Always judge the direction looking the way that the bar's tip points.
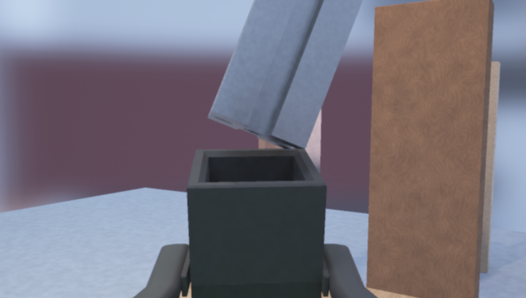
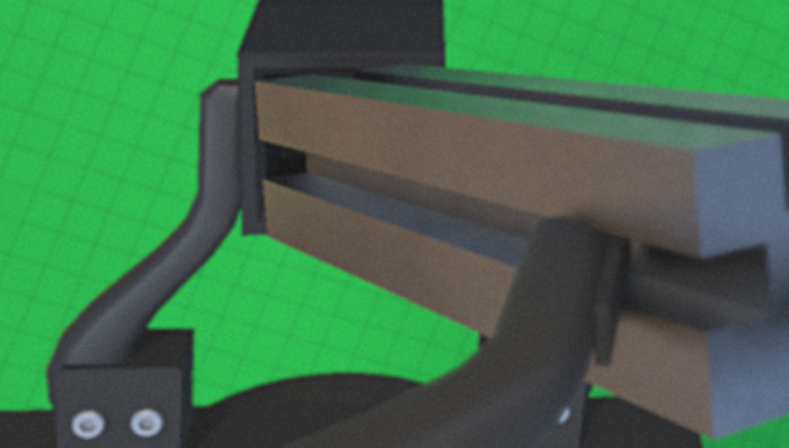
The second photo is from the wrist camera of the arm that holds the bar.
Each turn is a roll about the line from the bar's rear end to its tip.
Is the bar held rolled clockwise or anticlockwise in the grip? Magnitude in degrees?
Anticlockwise, 6°
